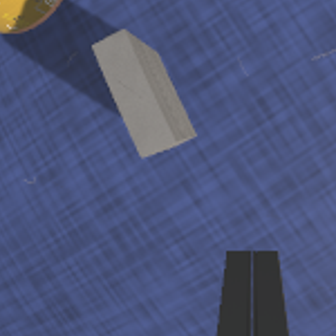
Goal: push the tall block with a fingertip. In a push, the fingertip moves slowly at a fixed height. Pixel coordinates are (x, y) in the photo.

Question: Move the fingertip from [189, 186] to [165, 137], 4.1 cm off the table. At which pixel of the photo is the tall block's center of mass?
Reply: [150, 96]

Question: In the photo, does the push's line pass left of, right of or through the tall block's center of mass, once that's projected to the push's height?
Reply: Through it

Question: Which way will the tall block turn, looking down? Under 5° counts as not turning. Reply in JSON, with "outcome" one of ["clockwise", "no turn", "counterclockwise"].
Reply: {"outcome": "no turn"}
